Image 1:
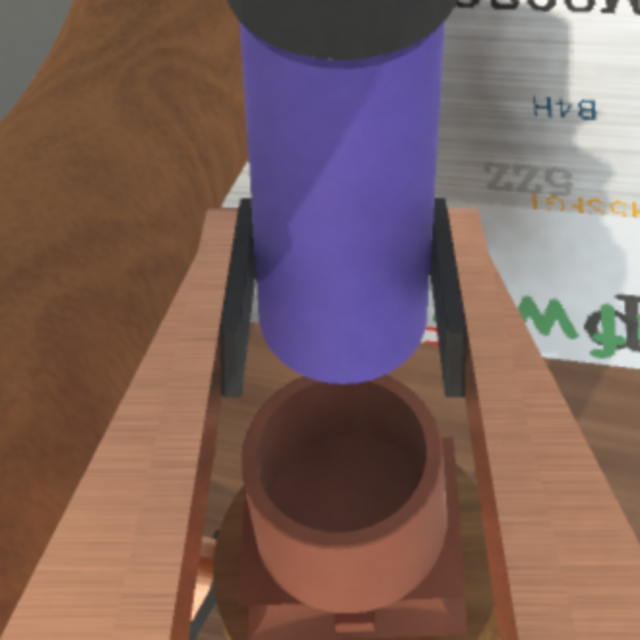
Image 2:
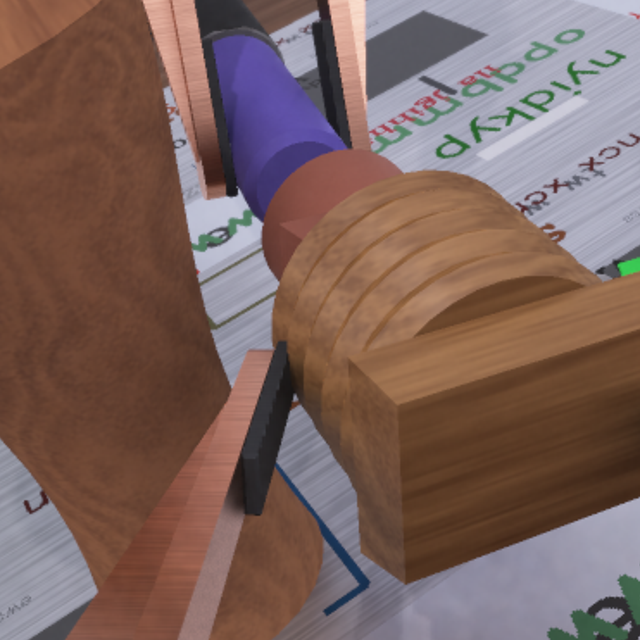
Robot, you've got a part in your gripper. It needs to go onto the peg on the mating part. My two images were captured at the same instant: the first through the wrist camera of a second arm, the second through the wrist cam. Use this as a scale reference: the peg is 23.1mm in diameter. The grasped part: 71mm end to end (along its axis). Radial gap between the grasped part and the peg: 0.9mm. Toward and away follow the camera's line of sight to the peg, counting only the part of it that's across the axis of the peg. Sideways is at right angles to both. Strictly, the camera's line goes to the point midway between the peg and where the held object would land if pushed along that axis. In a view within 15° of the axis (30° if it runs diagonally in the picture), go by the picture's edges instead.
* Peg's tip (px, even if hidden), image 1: [343, 319]
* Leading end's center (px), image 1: [341, 451]
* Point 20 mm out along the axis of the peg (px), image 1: [343, 403]
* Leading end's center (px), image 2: [338, 224]
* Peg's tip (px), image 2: [303, 185]
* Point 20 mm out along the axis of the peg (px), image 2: [332, 231]
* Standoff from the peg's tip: 25 mm
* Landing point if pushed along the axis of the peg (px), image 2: [300, 165]
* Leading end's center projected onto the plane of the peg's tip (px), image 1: [340, 346]
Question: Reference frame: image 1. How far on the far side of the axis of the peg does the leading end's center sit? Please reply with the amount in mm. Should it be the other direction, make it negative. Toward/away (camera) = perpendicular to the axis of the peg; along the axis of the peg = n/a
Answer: -4
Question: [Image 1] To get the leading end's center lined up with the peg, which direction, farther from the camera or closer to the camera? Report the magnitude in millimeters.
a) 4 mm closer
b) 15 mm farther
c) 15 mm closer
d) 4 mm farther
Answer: d
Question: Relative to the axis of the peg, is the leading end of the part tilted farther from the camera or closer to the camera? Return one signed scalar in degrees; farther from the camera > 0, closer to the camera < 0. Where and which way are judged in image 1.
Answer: 1
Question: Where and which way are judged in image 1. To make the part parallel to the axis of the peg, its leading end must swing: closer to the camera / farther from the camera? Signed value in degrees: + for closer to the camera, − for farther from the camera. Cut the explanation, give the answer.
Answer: 1
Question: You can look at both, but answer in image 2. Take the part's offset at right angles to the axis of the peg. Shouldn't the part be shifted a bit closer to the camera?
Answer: No
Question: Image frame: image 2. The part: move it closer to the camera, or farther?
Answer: Farther
